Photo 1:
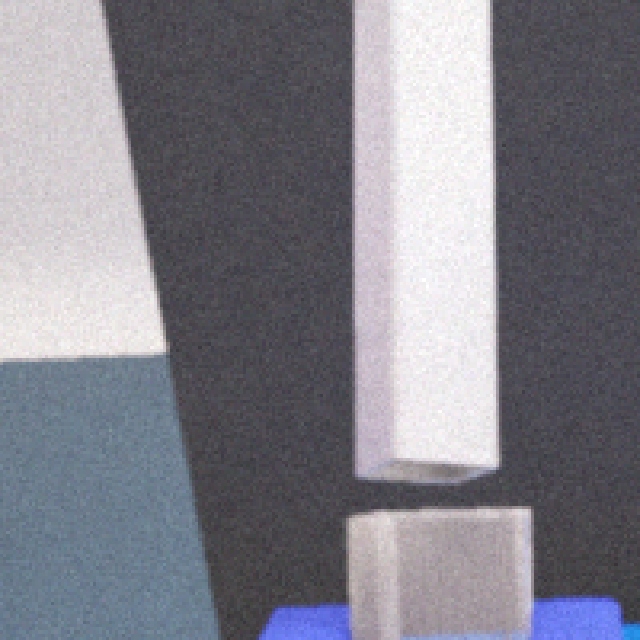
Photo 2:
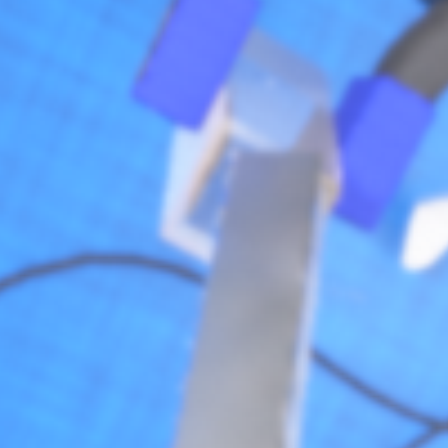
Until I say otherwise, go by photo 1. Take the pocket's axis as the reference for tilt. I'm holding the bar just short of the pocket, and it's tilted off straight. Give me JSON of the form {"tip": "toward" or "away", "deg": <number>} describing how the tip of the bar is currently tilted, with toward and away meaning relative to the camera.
{"tip": "toward", "deg": 11}
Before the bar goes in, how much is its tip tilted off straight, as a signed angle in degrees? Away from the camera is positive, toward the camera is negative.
-11°
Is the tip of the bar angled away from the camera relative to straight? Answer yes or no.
no
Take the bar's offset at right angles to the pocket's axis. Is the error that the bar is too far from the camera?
No
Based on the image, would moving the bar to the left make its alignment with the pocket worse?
Yes
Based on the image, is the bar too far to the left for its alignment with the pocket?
Yes
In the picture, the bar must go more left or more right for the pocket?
More right
